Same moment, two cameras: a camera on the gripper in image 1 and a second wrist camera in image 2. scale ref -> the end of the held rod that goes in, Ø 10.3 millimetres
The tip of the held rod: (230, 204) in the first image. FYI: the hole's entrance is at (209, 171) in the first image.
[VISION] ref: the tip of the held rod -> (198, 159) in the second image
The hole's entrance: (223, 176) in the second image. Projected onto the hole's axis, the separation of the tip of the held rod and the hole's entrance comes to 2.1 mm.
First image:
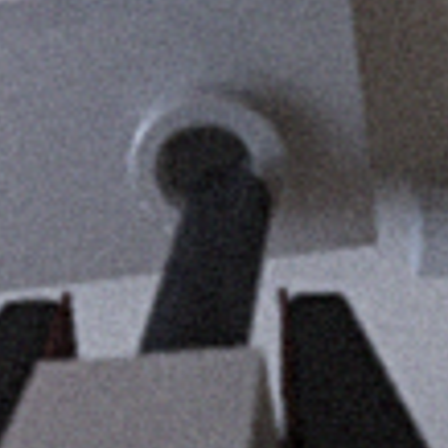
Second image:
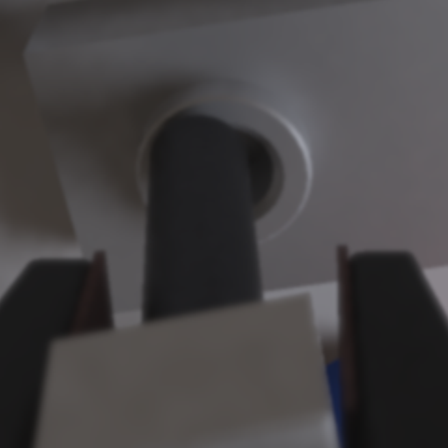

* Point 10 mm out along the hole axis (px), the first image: (204, 211)
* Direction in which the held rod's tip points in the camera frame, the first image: [0.09, -0.47, 0.88]
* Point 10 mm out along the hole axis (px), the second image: (219, 224)
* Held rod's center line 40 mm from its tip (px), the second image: (206, 401)
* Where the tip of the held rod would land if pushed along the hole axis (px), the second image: (199, 150)
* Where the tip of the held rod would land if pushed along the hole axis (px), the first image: (230, 196)
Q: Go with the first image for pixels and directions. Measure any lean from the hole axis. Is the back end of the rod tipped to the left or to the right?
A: left
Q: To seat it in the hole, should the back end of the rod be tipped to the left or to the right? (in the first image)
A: right
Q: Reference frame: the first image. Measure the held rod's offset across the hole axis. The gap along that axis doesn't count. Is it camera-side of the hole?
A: No.
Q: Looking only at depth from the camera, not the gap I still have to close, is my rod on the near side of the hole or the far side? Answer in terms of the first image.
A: It's on the far side.
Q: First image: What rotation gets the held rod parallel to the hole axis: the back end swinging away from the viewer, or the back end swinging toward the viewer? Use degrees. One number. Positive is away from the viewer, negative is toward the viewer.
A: -1
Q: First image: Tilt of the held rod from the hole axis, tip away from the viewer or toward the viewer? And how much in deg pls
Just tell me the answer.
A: Toward, 1 deg
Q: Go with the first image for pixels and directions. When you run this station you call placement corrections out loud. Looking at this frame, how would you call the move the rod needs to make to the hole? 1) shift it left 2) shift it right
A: 1
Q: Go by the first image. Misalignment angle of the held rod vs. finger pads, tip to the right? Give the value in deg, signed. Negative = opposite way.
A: 6
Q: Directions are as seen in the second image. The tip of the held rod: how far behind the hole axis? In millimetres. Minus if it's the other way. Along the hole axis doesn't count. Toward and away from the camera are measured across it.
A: -2.9
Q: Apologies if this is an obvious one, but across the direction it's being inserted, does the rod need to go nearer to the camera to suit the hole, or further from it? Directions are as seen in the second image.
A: further
